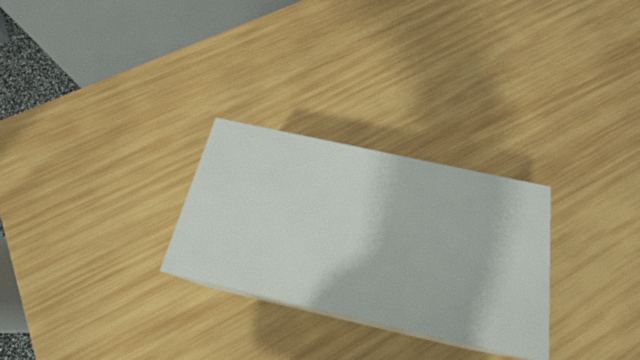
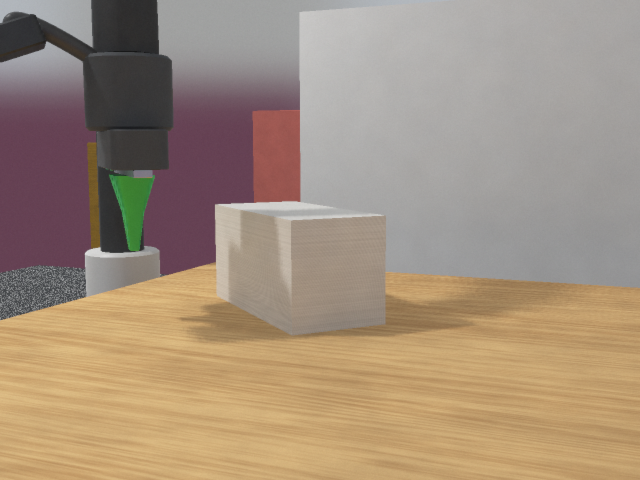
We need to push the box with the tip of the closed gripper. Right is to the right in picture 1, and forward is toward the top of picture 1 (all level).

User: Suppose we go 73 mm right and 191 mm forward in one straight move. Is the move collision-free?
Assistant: No
